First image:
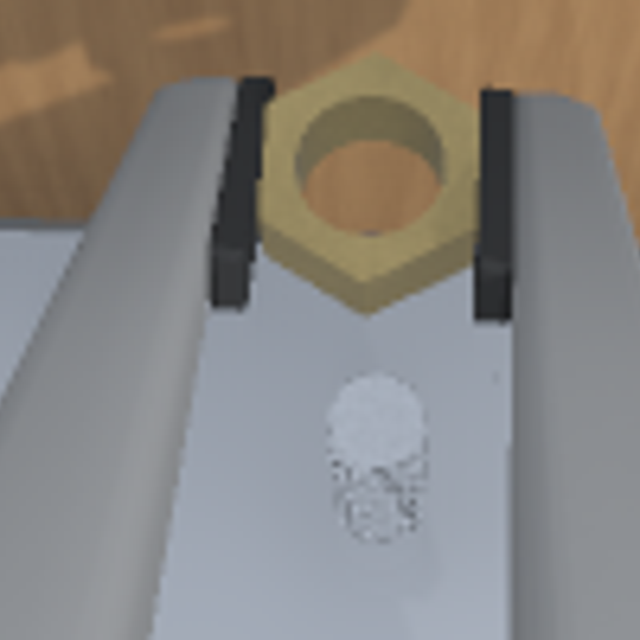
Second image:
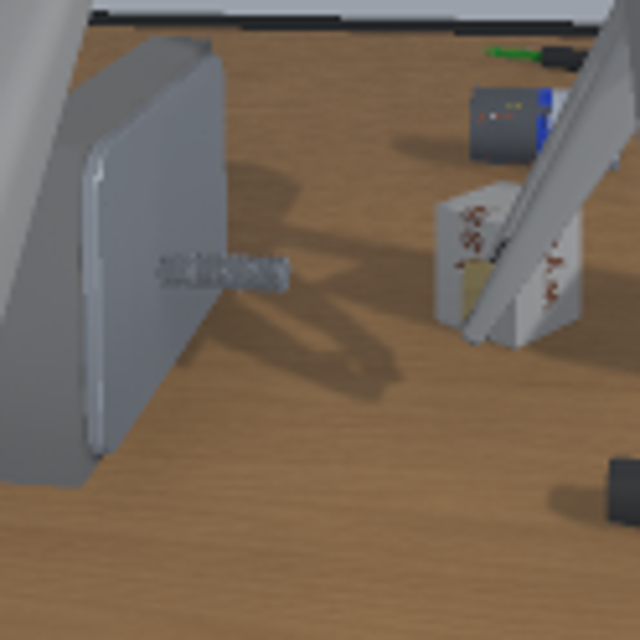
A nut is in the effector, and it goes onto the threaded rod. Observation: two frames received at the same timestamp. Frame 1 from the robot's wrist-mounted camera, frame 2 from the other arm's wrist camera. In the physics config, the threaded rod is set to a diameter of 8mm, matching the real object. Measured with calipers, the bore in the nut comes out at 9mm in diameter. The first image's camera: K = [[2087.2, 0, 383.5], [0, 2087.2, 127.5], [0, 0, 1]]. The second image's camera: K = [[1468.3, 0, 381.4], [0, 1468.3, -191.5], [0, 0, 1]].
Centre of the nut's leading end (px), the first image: (372, 206)
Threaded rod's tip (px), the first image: (375, 419)
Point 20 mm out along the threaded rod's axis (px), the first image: (371, 342)
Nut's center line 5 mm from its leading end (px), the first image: (370, 176)
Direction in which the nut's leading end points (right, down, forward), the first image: [0.01, 0.40, 0.92]
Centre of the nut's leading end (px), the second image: (464, 294)
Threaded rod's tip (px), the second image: (287, 274)
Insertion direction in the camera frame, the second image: [-0.99, 0.00, 0.14]
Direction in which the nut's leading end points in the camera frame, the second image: [-0.99, 0.00, 0.14]
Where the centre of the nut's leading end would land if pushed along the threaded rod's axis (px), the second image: (287, 286)
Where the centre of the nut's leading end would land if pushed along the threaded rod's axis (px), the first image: (380, 386)

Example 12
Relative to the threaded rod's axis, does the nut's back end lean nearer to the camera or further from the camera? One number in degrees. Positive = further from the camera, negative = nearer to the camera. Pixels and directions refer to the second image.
0

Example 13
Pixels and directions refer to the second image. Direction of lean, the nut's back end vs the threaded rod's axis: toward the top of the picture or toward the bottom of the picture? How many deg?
0°

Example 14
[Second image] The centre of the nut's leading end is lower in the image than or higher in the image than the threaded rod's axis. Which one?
Lower
